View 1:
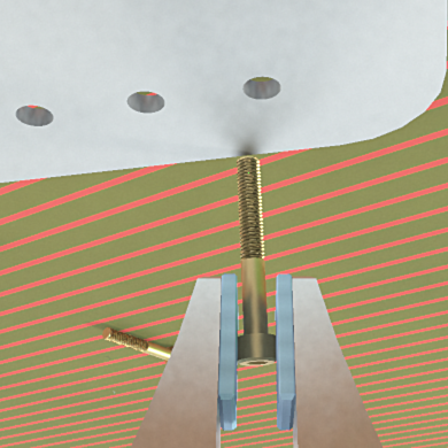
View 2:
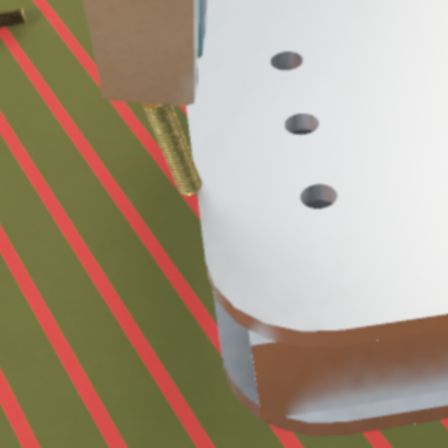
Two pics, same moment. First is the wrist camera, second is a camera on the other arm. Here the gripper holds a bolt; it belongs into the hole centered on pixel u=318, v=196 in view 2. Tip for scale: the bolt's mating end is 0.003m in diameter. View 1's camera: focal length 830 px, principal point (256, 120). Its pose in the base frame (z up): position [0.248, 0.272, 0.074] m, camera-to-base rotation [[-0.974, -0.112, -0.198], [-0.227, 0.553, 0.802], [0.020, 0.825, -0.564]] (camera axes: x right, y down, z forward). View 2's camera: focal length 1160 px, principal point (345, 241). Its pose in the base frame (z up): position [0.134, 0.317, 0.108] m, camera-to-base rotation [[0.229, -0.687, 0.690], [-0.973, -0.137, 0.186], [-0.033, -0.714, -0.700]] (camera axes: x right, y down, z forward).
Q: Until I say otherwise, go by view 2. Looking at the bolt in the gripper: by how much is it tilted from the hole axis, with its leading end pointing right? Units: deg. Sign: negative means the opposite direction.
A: 10

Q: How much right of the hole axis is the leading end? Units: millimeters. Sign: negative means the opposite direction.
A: -14.6

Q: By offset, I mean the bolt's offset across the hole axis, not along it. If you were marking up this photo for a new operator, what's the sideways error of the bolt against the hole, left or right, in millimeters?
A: Left, 14.6 mm

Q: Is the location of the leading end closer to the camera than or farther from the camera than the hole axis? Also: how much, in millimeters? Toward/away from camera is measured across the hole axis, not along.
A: farther, 3.8 mm

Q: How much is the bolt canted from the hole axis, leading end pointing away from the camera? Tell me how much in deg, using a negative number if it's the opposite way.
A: 0

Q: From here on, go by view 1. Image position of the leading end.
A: (247, 160)

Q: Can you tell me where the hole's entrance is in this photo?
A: (261, 88)

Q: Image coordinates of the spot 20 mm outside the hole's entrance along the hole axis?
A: (266, 249)

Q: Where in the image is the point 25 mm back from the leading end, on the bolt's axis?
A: (257, 360)

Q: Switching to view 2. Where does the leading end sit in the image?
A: (190, 186)

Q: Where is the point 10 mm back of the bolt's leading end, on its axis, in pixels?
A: (164, 122)

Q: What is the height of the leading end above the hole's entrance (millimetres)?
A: 0.4 mm

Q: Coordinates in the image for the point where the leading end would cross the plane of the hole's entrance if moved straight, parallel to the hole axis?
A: (191, 189)

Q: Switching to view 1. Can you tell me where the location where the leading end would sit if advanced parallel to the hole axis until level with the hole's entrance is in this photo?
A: (247, 157)

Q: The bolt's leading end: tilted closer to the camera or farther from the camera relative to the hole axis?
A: closer
